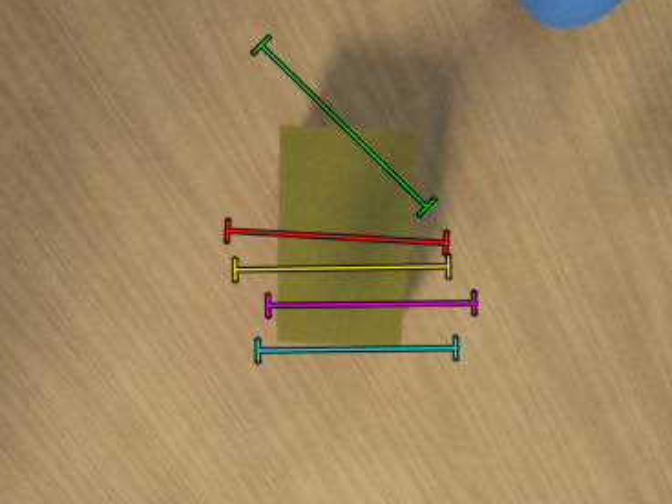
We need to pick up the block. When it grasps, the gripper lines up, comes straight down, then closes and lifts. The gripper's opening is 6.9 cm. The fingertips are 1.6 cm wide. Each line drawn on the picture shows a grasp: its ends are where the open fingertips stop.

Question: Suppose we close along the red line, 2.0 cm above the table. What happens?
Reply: It's held firmly, and lifts cleanly.
